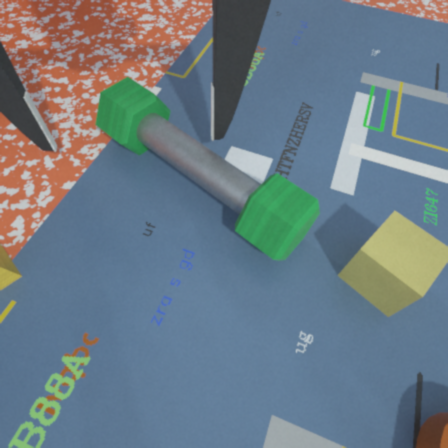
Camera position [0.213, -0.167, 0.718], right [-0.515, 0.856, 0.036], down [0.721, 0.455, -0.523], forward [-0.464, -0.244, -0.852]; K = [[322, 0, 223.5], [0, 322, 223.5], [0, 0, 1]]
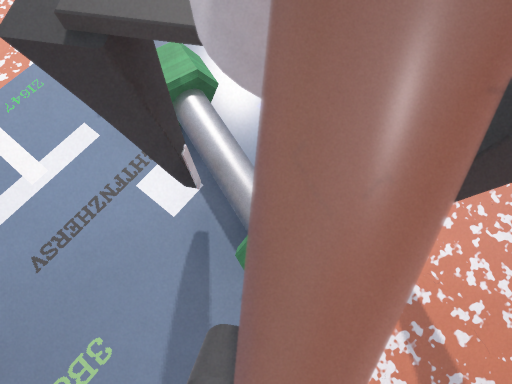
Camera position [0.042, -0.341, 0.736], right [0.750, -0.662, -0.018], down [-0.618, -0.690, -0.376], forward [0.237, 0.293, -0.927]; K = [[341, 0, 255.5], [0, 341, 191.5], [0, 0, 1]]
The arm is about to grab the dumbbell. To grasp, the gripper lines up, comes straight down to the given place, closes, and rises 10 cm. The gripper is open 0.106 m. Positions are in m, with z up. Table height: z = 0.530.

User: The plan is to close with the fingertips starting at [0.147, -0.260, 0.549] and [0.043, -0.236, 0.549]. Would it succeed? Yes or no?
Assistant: Yes
